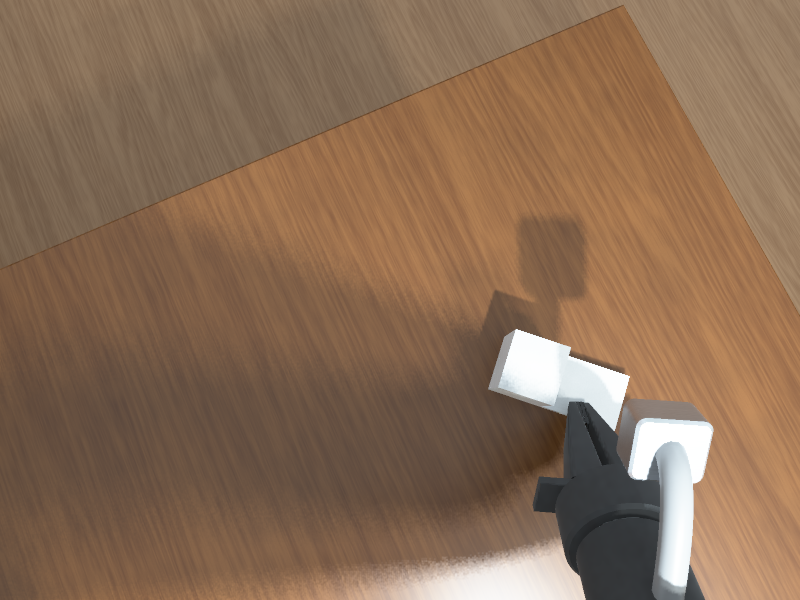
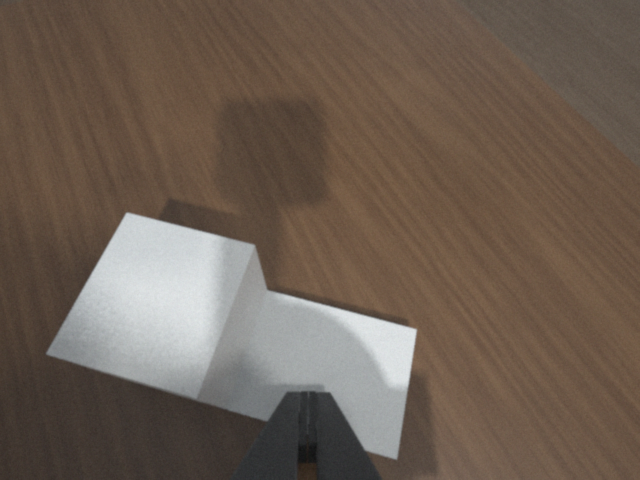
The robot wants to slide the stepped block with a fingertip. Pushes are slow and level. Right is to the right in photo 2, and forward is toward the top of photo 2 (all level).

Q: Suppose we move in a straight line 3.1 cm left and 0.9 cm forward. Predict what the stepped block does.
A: It slides, and turns clockwise by about 20° (seen from above).

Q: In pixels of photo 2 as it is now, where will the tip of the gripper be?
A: (214, 369)

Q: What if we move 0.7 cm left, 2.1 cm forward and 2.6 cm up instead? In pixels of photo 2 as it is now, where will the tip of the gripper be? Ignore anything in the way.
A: (283, 308)

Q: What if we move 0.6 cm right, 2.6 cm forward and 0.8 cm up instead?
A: (328, 312)

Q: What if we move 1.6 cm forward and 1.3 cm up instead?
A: (309, 339)
